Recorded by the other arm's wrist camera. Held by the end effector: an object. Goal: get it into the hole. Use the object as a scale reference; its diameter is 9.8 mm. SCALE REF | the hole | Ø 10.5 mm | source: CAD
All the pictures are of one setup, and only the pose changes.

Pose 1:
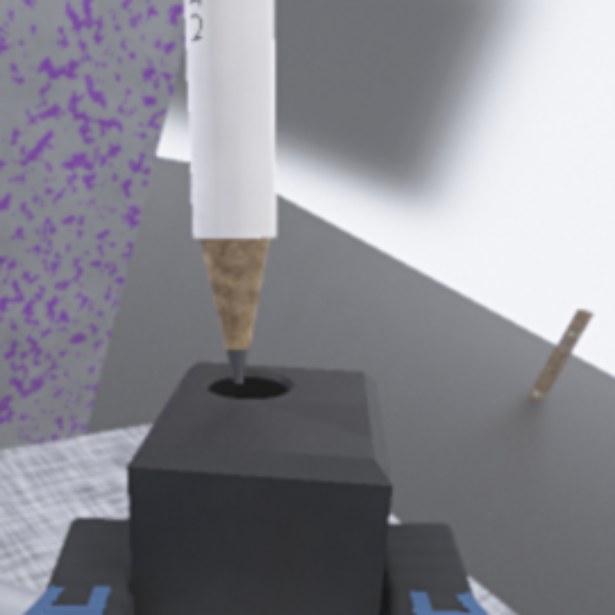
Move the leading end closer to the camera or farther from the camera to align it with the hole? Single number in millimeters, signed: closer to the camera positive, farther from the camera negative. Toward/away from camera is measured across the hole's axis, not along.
-5.0

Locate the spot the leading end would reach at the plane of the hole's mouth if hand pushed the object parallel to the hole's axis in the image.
(237, 396)

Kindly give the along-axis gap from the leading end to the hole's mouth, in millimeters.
1.8

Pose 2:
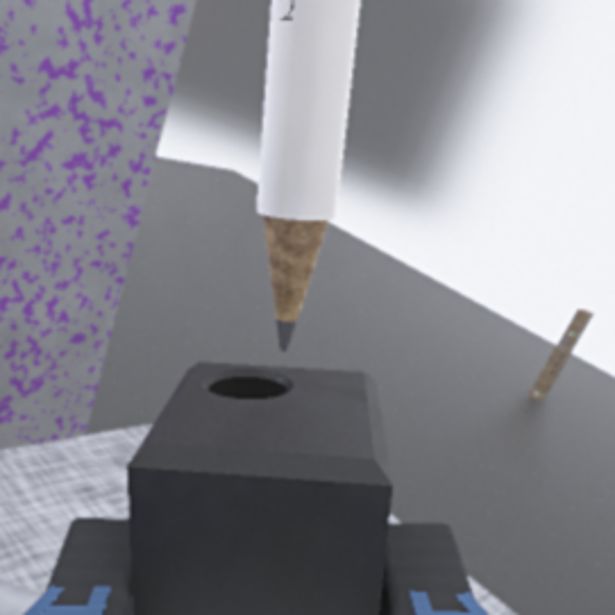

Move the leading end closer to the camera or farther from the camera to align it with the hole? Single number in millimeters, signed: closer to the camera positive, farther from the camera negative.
2.1

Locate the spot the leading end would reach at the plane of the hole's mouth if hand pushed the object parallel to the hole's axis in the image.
(282, 379)

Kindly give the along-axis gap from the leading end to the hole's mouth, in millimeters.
4.1

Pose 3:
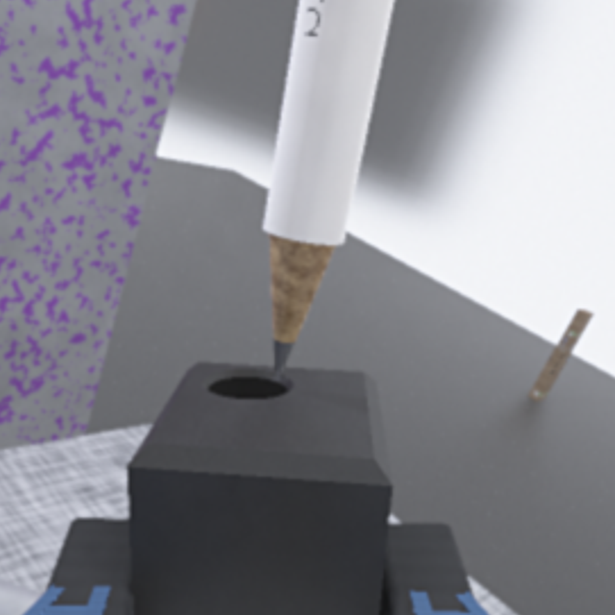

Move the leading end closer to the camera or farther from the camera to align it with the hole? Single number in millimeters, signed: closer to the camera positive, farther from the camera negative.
-1.3

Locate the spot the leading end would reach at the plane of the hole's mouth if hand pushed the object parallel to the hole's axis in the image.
(277, 387)

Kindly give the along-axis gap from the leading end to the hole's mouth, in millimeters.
2.3

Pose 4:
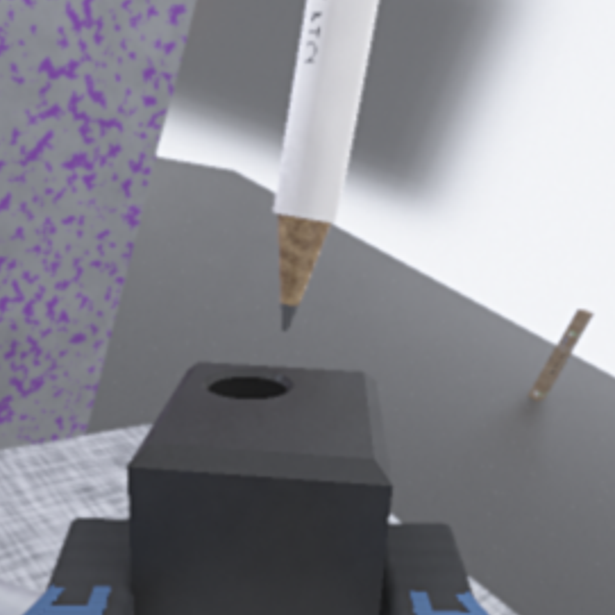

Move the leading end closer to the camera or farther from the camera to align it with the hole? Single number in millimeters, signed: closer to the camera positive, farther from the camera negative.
20.2

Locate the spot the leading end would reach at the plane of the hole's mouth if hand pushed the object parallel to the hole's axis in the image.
(284, 342)

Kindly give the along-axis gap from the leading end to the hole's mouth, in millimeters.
1.8

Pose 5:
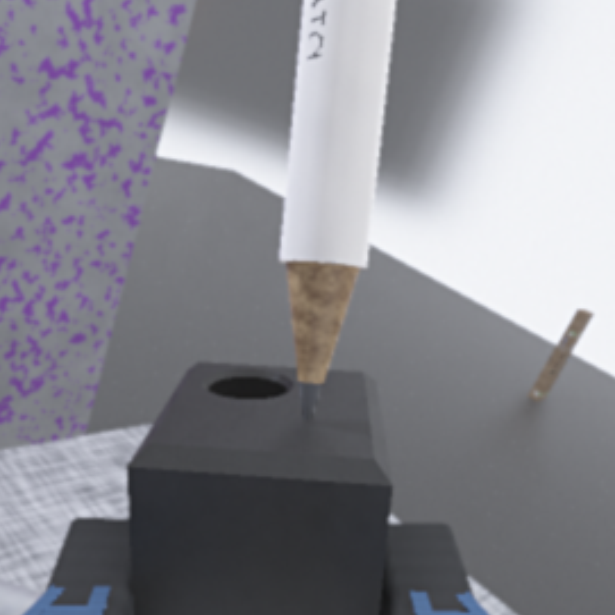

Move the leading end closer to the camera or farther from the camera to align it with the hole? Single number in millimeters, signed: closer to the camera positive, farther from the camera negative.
-12.4

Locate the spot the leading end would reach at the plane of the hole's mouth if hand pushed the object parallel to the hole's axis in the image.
(306, 421)

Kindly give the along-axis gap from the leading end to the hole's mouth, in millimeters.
0.3

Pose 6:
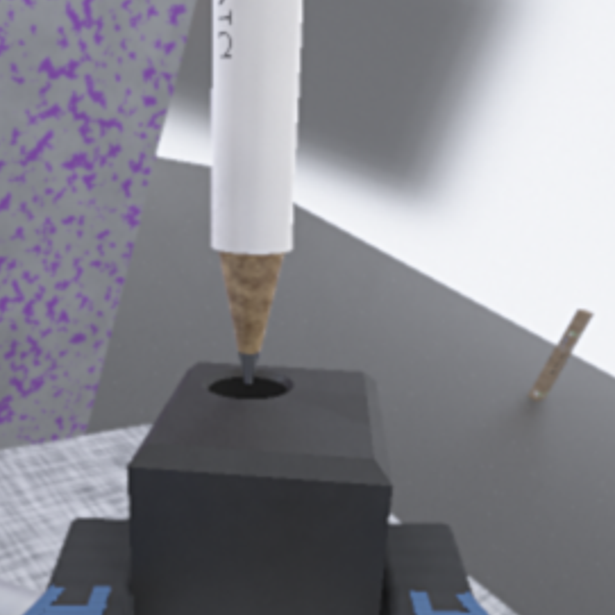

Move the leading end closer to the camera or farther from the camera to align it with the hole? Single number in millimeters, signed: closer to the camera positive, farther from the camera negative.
0.0

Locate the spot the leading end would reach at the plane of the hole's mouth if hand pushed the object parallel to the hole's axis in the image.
(248, 383)

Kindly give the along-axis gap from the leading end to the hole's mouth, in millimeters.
0.2

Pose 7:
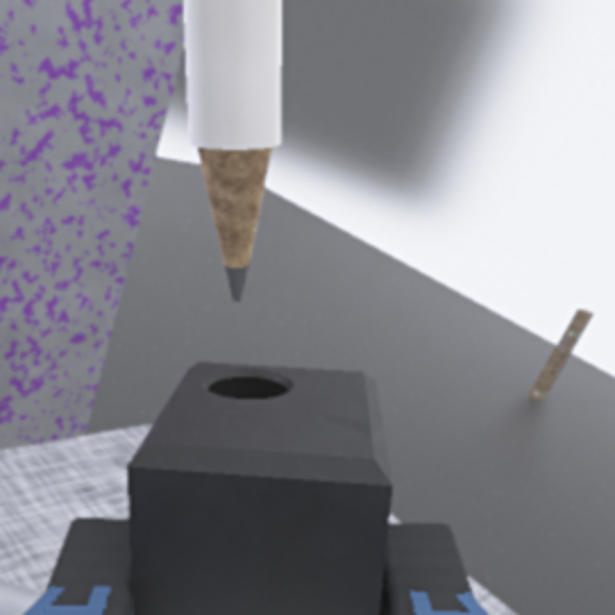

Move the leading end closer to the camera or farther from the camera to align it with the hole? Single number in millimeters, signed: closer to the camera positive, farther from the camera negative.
-5.1

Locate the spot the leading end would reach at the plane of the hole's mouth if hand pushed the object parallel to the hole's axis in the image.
(235, 396)

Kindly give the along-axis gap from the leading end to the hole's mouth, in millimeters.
12.3

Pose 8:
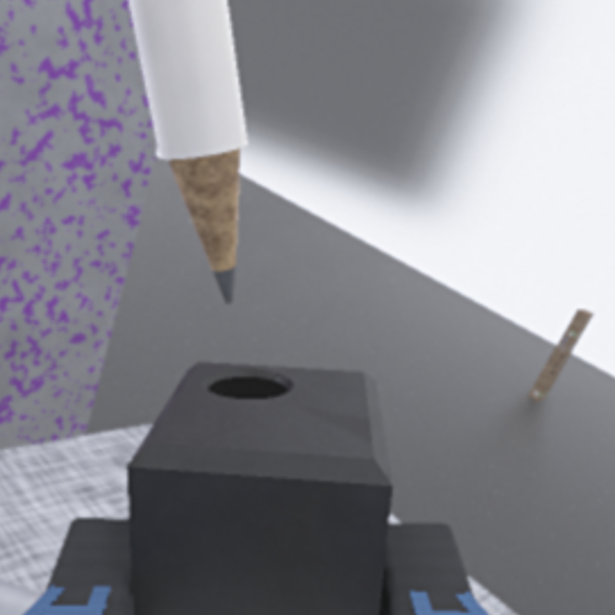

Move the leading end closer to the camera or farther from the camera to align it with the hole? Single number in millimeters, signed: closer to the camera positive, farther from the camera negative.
-3.6

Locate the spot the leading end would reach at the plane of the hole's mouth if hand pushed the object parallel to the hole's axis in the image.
(228, 392)

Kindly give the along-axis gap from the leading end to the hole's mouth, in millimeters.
11.7
